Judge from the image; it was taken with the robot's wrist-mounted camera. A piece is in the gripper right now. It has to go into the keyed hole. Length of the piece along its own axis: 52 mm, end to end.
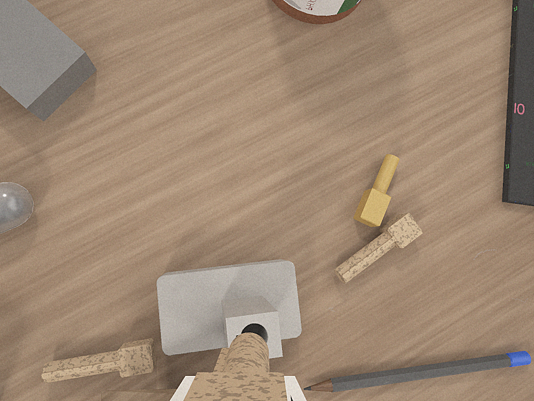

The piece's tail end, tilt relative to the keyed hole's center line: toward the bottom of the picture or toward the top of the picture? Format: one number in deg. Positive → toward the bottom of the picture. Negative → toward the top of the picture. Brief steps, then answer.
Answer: Tip at (248, 353)
20 mm back along its center line: (244, 381)
If it were straight, that would be at (258, 379)
The difference has a component of 1.8 px toward the bottom of the picture
At about 5.3 px/mm, that's 1.8 / 5.3 = 0.3 mm
Its tail end leans asin(0.3 / 20) = 1° that way, so its tip points toward the top of the picture
So: +1

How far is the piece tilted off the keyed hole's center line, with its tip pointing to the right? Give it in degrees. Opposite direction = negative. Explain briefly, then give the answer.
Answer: Tip at (248, 353)
20 mm back along its center line: (244, 381)
If it were straight, that would be at (258, 379)
The difference has a component of 13.2 px to the left
At about 5.09 px/mm, that's 13.2 / 5.09 = 2.6 mm
Its tail end leans asin(2.6 / 20) = 7° that way, so its tip points to the right
So: +7

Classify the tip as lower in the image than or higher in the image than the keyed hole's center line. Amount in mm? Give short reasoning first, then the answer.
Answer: Tip at (248, 353), keyed hole at (254, 337)
Gap along the axis ≈ 60.3 mm
Pushed straight in, it lands at (233, 312)
Its miss has a component of 25.4 px toward the top of the picture
Scale that way ≈ 2.69 px/mm
Offset = 25.4 / 2.69 = 9.4 mm
So: higher, 9.4 mm

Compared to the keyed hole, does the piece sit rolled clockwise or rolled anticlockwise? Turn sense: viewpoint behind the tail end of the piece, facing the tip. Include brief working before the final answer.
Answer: Across its tip, its midline runs from (225, 353) to (272, 353)
Matched to the keyed hole, that would run from (225, 355) to (271, 350)
So it's rolled about 6° clockwise
So: clockwise

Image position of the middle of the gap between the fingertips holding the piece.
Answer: (240, 386)
